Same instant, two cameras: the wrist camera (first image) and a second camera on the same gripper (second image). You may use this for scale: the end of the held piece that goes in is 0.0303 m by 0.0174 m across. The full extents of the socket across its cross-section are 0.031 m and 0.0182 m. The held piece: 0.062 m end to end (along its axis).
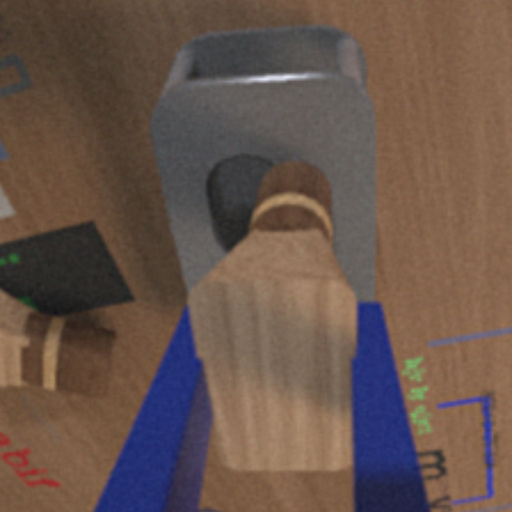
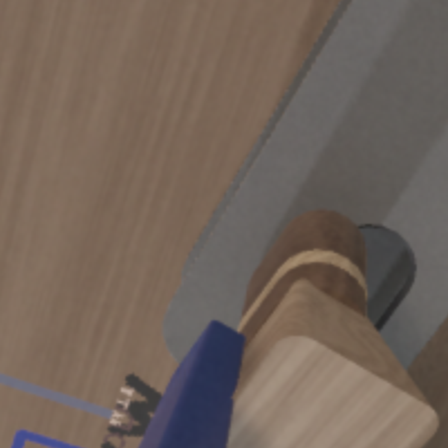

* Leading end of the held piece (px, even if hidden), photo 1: (296, 214)
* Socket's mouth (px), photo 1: (249, 211)
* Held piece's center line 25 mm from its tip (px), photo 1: (290, 269)
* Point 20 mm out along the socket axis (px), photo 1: (243, 263)
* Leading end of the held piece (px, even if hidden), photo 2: (306, 268)
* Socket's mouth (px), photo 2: (352, 293)
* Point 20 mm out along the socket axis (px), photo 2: (357, 333)
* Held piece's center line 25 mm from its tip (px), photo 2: (299, 333)
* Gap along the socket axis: 2.3 mm
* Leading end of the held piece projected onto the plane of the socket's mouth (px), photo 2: (306, 264)
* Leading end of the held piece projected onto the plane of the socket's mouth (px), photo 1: (296, 208)
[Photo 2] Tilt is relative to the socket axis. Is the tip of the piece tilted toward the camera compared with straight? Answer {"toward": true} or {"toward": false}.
{"toward": true}
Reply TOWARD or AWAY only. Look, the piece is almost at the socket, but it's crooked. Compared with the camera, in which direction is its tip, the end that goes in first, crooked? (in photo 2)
TOWARD
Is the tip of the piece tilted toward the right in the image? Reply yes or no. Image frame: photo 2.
yes
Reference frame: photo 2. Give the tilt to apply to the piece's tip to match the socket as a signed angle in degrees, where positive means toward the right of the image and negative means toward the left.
-3°
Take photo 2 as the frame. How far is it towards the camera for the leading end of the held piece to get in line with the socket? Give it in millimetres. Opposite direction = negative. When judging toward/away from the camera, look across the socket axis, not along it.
-7.2
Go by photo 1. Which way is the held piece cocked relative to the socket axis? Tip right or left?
Right
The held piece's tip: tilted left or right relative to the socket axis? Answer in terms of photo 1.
Right
